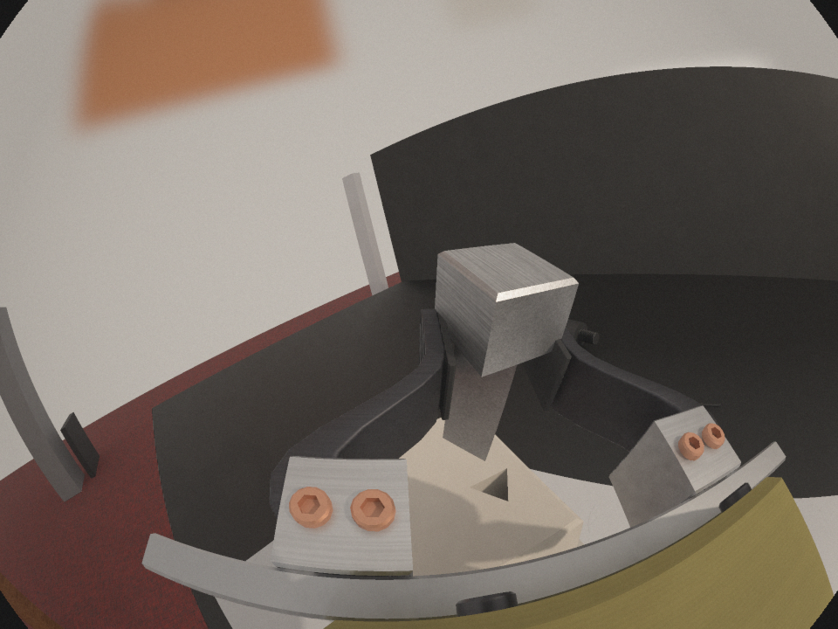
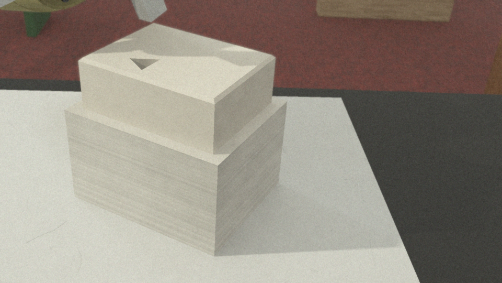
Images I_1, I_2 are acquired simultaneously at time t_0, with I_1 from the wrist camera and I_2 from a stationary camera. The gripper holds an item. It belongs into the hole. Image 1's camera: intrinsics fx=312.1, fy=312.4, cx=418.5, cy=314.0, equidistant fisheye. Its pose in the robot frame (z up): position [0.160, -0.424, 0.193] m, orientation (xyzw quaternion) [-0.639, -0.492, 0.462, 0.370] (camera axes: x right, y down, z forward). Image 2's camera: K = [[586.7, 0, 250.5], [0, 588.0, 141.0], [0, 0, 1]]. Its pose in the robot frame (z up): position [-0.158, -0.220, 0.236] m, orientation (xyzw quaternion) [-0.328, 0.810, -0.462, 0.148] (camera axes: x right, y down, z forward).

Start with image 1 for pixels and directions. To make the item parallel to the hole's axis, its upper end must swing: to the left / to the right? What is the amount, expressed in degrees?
left, 15°
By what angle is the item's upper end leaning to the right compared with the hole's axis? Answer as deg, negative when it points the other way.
15
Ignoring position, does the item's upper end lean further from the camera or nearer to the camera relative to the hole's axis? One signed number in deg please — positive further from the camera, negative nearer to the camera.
-15
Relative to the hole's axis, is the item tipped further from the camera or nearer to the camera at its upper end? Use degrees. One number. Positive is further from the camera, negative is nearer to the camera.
-15
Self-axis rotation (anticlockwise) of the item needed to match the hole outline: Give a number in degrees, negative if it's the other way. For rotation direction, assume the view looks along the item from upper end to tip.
-2
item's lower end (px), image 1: (470, 439)
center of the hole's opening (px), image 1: (494, 485)
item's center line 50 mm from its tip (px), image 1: (499, 314)
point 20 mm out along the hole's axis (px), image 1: (490, 449)
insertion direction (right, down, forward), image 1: [0.23, 0.93, 0.30]
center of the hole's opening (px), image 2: (143, 62)
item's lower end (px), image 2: (152, 16)
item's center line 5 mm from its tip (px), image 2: (148, 8)
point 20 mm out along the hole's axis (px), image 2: (142, 28)
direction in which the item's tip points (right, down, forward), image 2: [0.29, 0.83, 0.48]
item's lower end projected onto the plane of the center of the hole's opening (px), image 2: (153, 60)
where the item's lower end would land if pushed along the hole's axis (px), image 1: (479, 486)
